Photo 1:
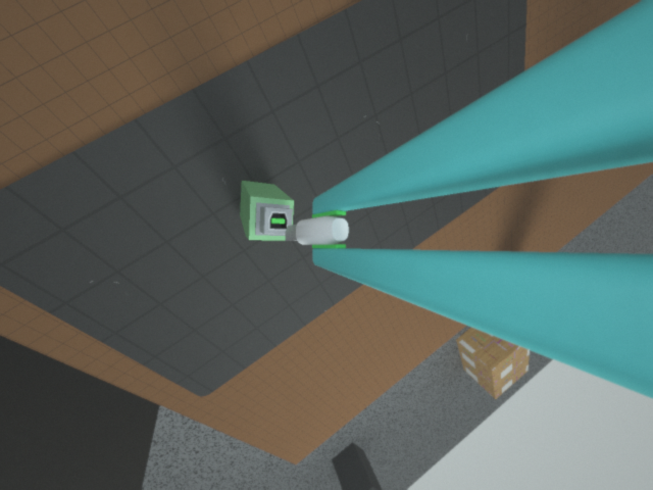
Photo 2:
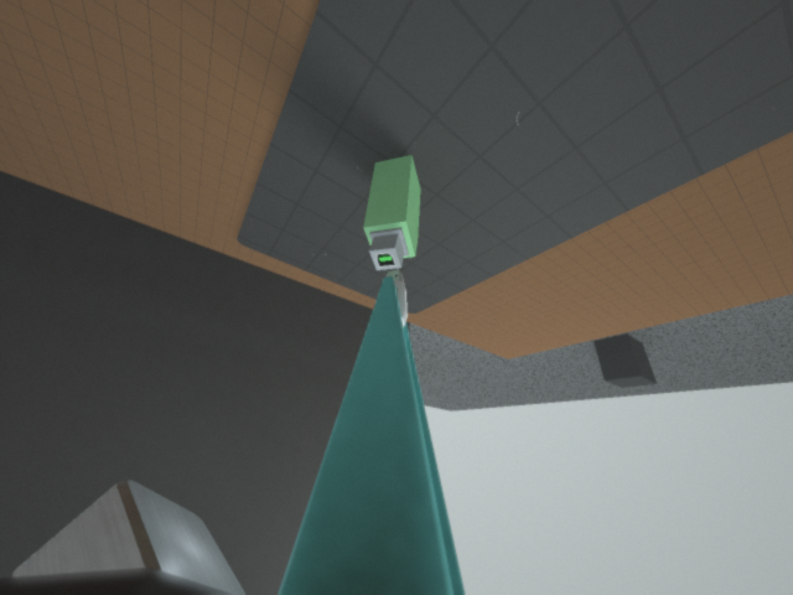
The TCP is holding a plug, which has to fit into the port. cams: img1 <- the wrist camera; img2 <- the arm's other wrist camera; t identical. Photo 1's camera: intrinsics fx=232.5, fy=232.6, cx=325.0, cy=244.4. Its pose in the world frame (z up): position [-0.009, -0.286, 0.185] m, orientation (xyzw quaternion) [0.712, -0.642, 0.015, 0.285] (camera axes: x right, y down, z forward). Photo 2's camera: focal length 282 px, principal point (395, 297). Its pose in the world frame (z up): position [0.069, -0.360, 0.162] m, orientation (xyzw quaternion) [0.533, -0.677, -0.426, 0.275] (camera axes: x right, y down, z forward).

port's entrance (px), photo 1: (278, 221)
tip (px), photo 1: (292, 233)
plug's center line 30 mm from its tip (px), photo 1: (329, 230)
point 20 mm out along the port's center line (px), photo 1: (289, 223)
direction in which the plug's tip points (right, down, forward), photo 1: [-0.59, 0.00, 0.81]
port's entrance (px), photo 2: (385, 259)
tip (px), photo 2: (394, 276)
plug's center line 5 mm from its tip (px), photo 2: (394, 281)
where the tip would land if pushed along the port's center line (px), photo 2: (397, 266)
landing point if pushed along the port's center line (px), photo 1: (288, 232)

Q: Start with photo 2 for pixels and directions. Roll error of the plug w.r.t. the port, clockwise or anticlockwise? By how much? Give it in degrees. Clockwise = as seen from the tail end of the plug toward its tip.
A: 0°

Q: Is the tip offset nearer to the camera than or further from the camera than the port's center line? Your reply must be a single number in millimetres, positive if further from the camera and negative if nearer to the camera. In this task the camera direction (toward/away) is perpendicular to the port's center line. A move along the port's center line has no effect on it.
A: 2.5

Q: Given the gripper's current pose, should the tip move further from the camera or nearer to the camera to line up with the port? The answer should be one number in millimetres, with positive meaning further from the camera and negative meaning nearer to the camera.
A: -2.5

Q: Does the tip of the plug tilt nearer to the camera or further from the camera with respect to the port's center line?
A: further

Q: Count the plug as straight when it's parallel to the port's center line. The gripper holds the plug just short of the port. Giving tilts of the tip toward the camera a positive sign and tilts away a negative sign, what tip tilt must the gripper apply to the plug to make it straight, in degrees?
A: +12°
